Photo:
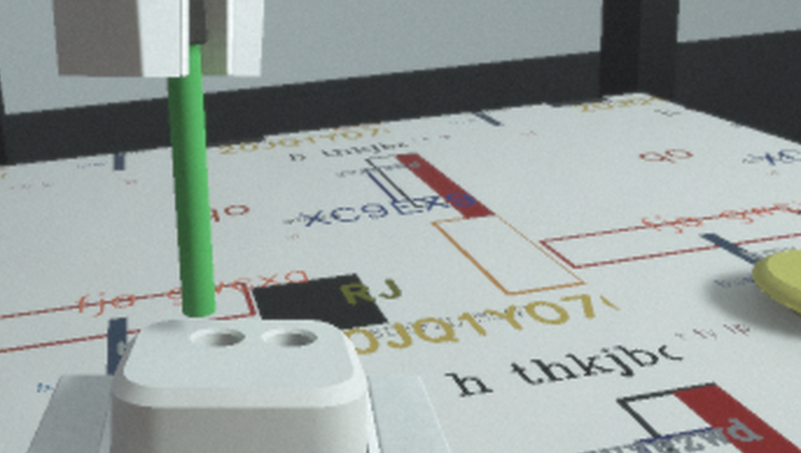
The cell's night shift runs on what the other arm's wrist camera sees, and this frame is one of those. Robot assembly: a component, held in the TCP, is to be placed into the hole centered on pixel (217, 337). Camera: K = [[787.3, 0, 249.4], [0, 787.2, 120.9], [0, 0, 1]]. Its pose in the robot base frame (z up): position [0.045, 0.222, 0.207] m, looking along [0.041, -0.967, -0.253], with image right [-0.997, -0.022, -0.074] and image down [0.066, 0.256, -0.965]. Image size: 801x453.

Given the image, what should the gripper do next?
Tilt the component's tail end 3° right and 4° away from the camera, pivoting on its tip. Shift the component 2.4 mm right and 3.5 mm towards the camera. Then guide it straight in.
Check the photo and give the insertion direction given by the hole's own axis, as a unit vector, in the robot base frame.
[0.07, 0.19, -0.98]
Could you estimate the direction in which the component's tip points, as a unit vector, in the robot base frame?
[0.02, 0.11, -0.99]
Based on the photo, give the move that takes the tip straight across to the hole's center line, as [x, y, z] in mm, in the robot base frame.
[-2.7, 3.3, 0.4]
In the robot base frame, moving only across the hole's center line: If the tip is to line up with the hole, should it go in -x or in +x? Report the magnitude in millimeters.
-x, 2.7 mm
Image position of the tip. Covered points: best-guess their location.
(199,311)
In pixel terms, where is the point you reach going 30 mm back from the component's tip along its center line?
(185,93)
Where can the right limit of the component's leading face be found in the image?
(215,310)
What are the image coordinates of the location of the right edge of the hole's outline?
(240,336)
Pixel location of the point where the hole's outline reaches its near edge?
(217,345)
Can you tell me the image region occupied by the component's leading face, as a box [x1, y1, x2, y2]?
[182, 304, 215, 317]
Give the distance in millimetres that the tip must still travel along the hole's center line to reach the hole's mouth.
2.4 mm
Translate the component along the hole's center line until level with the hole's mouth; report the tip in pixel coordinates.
(199,328)
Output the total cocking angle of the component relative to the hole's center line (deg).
5°
